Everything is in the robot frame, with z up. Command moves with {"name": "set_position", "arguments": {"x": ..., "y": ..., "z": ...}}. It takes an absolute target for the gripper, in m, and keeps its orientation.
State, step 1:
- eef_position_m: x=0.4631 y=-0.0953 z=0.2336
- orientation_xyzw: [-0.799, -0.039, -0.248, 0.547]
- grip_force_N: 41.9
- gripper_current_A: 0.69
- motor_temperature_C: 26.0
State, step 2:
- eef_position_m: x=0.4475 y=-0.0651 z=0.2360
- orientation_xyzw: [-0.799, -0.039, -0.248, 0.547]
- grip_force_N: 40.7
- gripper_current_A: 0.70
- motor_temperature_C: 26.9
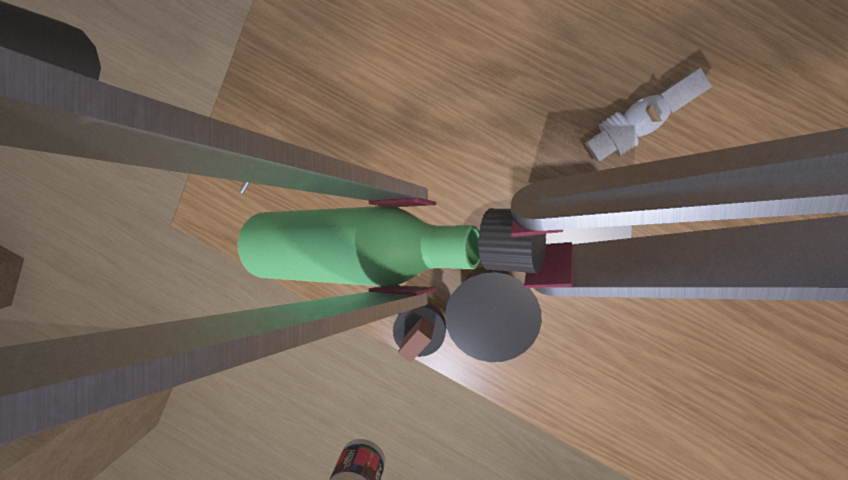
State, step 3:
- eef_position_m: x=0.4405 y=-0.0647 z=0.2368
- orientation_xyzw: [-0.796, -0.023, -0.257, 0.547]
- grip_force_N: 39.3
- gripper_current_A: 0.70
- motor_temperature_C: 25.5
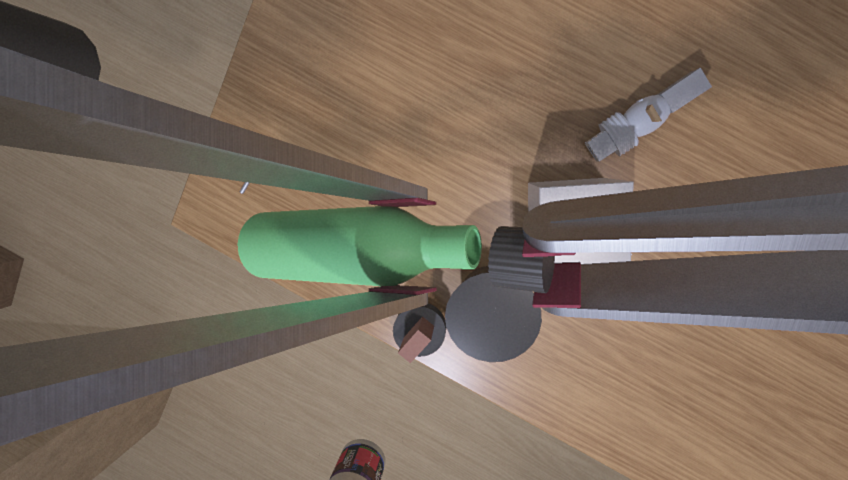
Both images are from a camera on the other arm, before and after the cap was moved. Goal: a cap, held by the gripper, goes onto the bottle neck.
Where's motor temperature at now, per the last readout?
25.5 C
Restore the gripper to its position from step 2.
{"name": "set_position", "arguments": {"x": 0.4475, "y": -0.0651, "z": 0.2360}}
